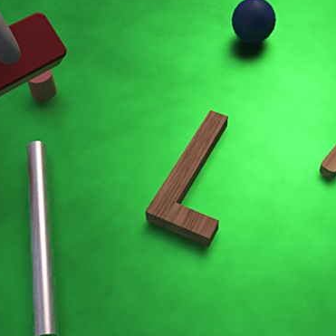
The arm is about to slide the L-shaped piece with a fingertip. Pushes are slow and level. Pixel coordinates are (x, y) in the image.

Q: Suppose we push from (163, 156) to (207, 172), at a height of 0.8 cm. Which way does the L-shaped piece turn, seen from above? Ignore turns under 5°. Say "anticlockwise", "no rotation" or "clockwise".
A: clockwise

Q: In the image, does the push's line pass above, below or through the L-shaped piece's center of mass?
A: Above it

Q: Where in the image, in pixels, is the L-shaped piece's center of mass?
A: (190, 178)

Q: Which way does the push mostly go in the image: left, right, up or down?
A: right
